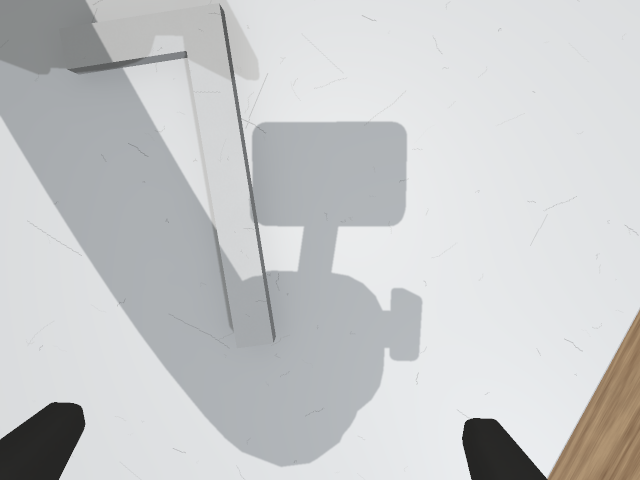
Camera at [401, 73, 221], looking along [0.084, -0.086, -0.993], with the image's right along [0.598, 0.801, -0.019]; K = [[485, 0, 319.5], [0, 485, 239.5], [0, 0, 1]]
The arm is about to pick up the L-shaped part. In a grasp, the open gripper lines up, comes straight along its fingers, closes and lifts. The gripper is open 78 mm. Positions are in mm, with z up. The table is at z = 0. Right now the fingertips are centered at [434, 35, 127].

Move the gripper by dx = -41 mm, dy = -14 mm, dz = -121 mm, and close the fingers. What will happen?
It's held firmly, and lifts cleanly.

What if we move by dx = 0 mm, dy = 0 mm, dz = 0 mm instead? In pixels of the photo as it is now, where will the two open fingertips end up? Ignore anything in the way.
[84, 416] and [463, 431]
